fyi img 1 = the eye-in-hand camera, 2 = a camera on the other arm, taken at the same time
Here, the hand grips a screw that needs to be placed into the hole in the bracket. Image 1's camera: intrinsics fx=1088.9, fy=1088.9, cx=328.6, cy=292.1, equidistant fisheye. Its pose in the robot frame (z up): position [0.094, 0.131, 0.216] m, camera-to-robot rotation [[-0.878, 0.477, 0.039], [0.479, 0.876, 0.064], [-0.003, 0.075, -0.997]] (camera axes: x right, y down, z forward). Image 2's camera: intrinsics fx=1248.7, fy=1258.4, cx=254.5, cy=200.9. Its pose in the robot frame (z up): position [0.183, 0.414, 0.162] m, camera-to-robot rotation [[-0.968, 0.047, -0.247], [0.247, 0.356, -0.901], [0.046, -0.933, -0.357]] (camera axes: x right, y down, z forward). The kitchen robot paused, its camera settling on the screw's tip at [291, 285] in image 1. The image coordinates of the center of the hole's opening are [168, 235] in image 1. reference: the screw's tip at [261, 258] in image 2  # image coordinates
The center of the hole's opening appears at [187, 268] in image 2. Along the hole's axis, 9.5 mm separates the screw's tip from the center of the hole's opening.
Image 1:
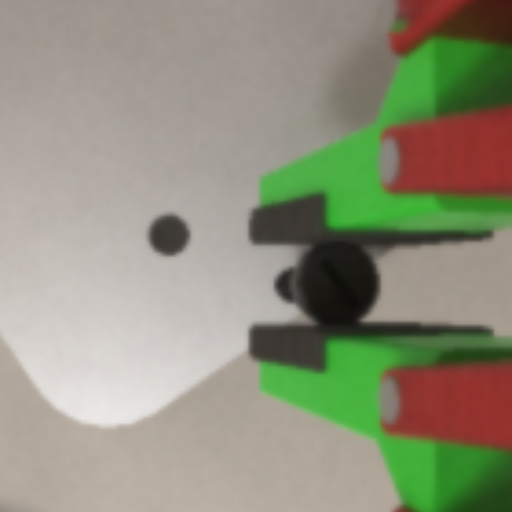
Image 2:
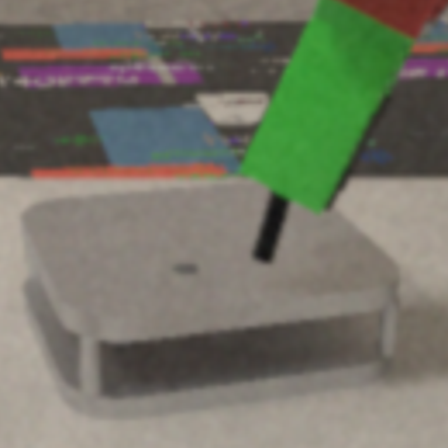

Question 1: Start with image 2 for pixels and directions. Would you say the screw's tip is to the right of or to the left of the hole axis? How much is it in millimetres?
right, 19.0 mm
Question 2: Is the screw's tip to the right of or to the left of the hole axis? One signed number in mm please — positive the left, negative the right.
-19.0
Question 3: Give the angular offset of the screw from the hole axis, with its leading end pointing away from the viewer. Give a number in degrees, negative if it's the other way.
-1
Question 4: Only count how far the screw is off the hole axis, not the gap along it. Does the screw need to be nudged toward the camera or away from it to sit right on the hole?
Away from it
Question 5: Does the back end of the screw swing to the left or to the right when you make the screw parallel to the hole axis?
left
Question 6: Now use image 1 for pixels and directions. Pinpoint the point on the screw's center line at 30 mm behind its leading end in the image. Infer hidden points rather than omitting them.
[330, 284]
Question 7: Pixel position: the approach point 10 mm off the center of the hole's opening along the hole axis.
[159, 236]
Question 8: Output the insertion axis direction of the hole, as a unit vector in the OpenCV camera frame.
[0.00, -0.07, 1.00]
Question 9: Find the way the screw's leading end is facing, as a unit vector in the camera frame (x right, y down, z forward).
[-0.21, 0.00, 0.98]
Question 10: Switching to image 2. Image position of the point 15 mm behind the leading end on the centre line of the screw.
[278, 204]
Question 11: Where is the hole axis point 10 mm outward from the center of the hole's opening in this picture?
[188, 233]
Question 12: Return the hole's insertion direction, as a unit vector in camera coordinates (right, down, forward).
[-0.05, 0.93, 0.36]
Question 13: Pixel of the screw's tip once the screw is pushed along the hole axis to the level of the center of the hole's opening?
[260, 293]
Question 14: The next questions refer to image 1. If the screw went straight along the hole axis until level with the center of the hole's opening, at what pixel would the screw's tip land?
[293, 281]
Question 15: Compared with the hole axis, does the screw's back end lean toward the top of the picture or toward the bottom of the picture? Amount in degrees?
up, 4°
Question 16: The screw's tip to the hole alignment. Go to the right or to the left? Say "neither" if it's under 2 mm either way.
left
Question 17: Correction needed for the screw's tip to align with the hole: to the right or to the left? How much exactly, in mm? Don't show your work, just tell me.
left, 21.8 mm
